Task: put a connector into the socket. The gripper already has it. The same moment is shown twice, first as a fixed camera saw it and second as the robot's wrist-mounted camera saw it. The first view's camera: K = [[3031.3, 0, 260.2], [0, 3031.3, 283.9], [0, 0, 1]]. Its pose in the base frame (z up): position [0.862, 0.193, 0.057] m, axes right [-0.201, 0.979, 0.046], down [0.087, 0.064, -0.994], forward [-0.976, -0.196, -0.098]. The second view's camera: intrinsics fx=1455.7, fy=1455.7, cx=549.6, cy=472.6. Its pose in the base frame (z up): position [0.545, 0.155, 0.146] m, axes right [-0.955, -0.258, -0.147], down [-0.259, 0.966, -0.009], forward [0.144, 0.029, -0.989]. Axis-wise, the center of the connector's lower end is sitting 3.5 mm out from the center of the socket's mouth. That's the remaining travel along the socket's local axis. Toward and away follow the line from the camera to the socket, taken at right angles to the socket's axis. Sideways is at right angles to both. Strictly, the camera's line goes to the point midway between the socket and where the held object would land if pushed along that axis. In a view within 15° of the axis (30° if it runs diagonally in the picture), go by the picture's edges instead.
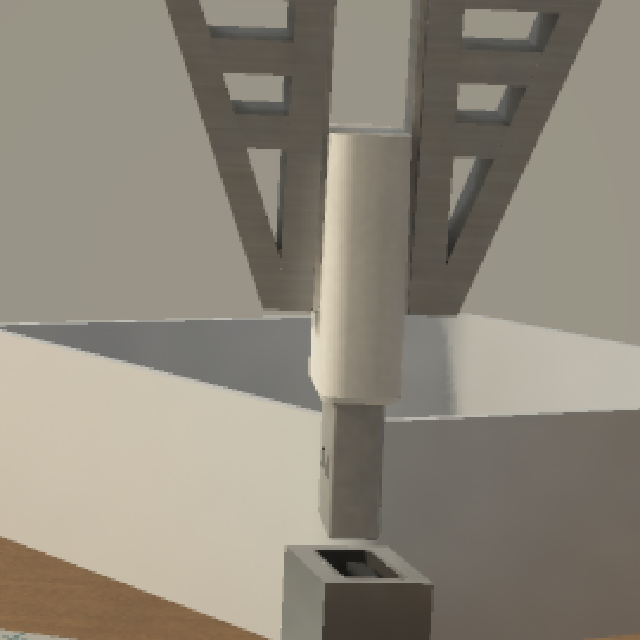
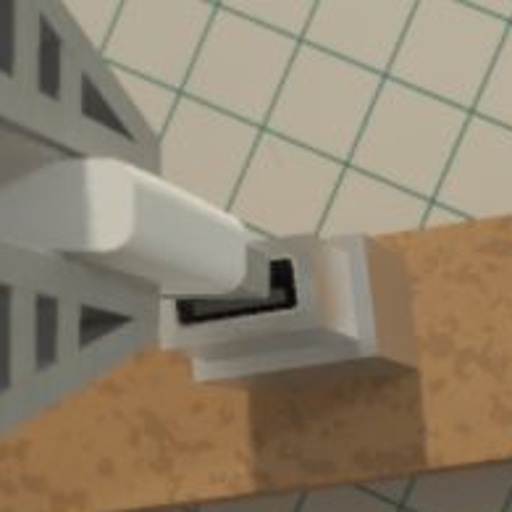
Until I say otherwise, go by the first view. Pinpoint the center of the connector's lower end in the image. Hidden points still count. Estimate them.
[348, 526]
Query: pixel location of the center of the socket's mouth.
[357, 563]
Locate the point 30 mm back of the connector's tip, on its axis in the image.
[362, 185]
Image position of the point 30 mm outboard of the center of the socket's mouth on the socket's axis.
[374, 225]
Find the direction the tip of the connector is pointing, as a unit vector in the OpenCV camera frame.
[-0.04, 0.99, 0.11]
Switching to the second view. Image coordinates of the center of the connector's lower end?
[211, 276]
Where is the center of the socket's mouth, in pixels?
[235, 291]
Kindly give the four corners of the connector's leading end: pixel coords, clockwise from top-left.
[154, 254], [270, 252], [269, 298], [153, 300]
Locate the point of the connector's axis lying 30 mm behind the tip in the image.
[63, 218]
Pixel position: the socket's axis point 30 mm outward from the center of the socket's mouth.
[99, 242]
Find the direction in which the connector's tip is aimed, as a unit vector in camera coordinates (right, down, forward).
[0.15, 0.02, 0.99]
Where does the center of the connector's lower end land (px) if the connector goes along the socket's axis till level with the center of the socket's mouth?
[224, 281]
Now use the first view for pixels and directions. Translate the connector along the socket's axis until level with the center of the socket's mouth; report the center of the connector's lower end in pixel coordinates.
[346, 565]
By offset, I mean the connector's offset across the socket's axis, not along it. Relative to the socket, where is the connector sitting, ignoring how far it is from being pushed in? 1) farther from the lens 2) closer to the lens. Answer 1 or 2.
2
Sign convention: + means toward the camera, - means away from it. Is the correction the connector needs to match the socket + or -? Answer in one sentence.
The correction is -.
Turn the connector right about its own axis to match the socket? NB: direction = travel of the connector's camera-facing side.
yes
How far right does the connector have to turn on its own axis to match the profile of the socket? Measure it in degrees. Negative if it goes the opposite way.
8
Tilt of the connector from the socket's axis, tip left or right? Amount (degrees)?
0°
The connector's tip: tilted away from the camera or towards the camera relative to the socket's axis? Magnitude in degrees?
away, 1°
